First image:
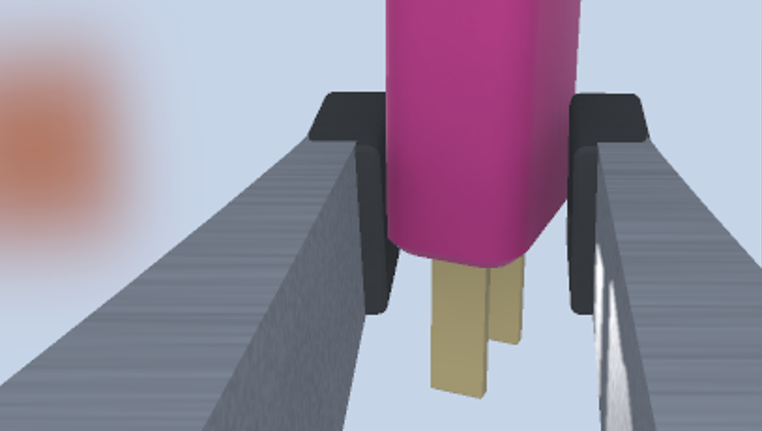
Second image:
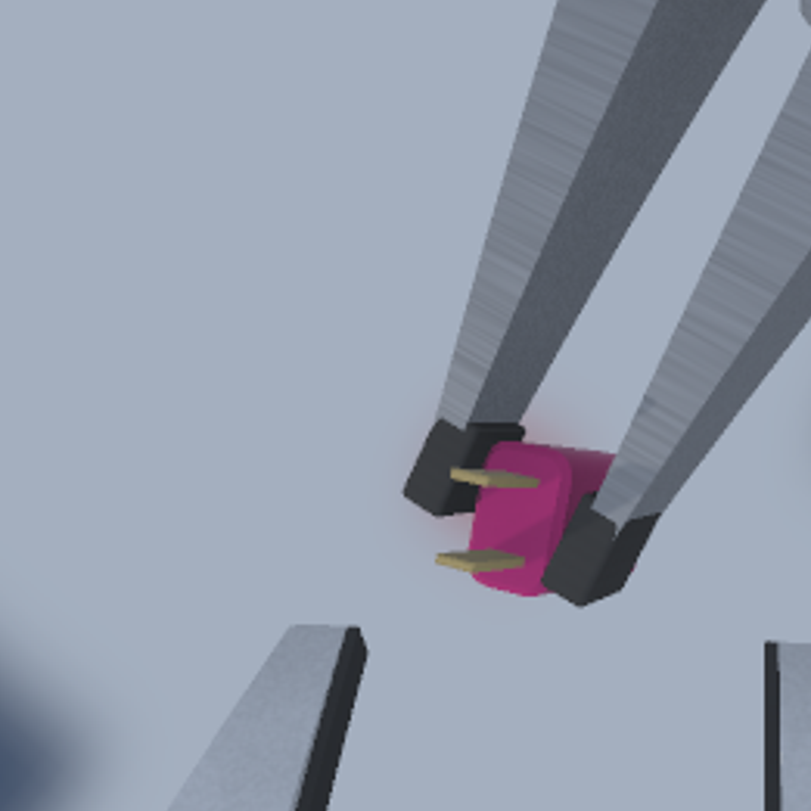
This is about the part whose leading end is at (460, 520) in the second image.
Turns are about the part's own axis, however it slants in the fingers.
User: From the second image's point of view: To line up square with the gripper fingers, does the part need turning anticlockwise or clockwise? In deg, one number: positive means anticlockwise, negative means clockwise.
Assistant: -18

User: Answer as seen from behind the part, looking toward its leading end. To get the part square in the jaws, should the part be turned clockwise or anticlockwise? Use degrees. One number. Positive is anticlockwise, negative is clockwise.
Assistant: +18

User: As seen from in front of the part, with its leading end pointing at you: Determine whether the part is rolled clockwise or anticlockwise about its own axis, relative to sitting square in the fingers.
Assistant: anticlockwise

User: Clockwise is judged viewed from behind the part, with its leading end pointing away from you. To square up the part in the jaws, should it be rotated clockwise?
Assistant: no
